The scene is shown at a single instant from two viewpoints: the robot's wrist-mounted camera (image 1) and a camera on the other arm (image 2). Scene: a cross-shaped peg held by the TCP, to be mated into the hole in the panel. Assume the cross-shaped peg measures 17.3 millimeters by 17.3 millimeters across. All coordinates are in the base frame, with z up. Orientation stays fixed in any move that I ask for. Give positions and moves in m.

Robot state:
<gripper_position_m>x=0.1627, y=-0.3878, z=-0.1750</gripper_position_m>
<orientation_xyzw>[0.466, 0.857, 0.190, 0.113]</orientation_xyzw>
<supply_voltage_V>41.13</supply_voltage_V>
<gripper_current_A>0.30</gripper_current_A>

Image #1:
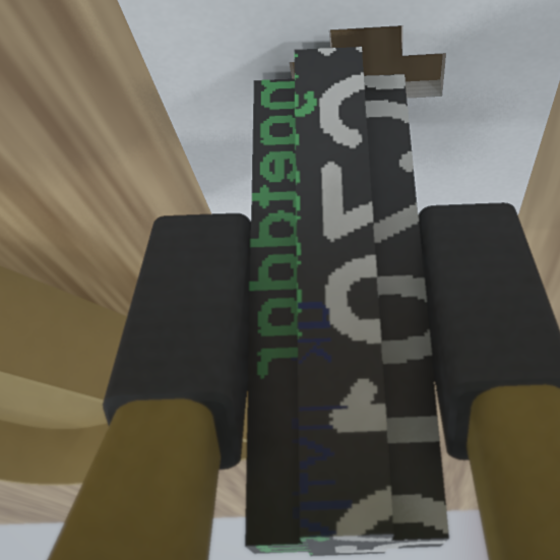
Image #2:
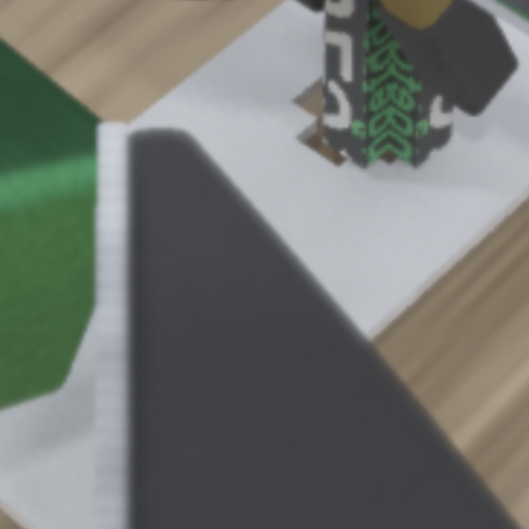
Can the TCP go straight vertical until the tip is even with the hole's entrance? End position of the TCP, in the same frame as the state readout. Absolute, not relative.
x=0.1627, y=-0.3878, z=-0.1769
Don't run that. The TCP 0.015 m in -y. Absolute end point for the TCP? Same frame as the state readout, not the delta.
x=0.1627, y=-0.4028, z=-0.1750
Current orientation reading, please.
[0.466, 0.857, 0.190, 0.113]
